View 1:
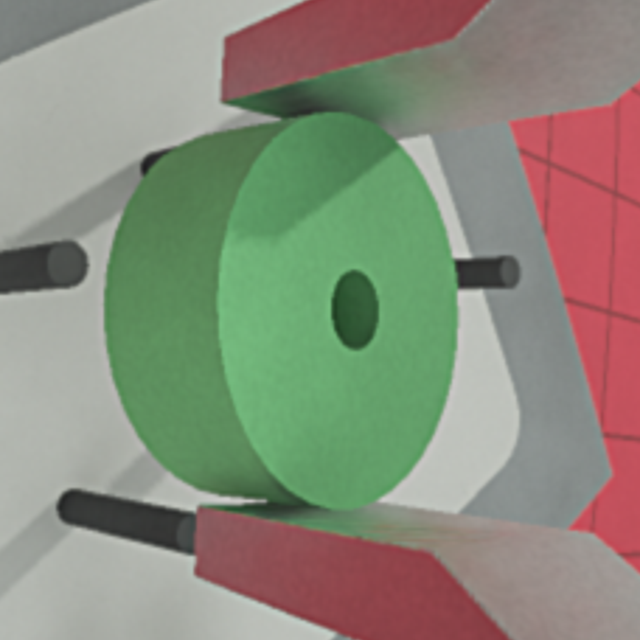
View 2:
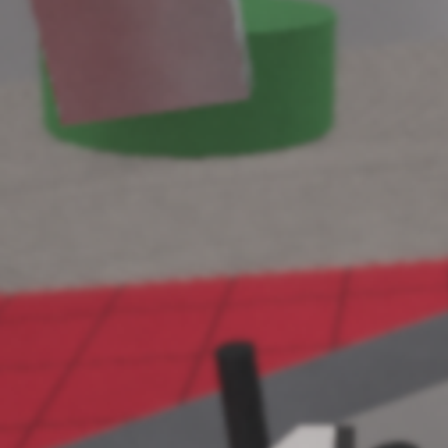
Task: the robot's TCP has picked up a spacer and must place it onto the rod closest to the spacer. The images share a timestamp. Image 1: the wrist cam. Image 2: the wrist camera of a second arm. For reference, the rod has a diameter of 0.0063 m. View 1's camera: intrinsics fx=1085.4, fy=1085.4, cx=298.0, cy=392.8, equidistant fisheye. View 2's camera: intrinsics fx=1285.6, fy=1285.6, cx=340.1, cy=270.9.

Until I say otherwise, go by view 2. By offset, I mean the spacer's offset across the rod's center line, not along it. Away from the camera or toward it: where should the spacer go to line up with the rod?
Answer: Away from it
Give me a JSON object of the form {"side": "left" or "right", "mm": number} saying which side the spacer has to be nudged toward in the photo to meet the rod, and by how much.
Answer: {"side": "right", "mm": 1.2}
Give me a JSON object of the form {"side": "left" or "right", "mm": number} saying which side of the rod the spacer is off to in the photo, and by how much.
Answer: {"side": "left", "mm": 1.2}
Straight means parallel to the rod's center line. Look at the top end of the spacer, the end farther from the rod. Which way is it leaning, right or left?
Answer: Right
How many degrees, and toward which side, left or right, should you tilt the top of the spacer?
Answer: 8 degrees, left
